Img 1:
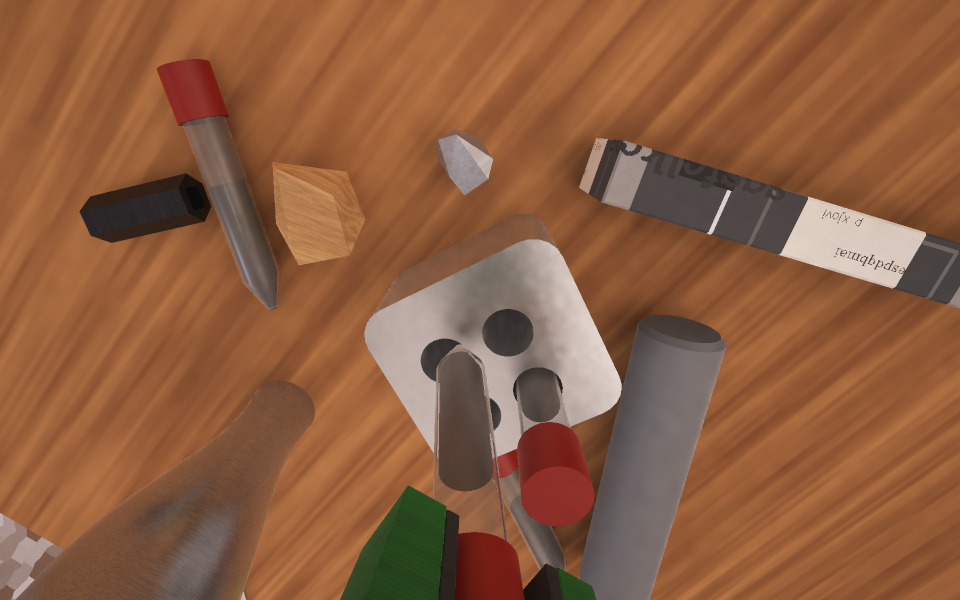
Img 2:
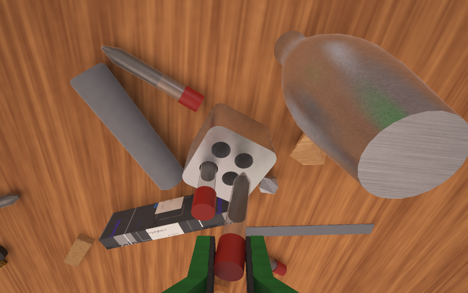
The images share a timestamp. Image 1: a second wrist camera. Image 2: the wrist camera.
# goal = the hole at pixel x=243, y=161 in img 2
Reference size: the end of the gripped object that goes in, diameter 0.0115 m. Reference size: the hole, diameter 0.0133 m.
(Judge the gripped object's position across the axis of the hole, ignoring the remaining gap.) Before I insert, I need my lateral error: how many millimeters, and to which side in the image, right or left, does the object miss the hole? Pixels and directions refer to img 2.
0.8 mm, left
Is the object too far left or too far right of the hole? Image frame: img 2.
left
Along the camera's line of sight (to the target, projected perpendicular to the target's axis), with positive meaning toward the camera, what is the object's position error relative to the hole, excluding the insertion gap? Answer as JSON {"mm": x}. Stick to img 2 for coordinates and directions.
{"mm": -7.2}
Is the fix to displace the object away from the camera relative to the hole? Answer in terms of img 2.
No
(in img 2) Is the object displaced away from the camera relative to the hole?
Yes
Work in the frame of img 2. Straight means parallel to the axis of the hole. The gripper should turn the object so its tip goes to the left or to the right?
So the tip goes to the left.
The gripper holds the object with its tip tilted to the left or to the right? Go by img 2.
The tip is tilted to the right.
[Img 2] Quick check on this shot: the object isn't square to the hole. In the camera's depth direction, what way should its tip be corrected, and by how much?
Toward the camera, 4°
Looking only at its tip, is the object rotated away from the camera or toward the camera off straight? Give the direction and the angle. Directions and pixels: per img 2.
Away from the camera, 4°
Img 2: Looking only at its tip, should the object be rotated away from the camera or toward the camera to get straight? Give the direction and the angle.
Toward the camera, 4°
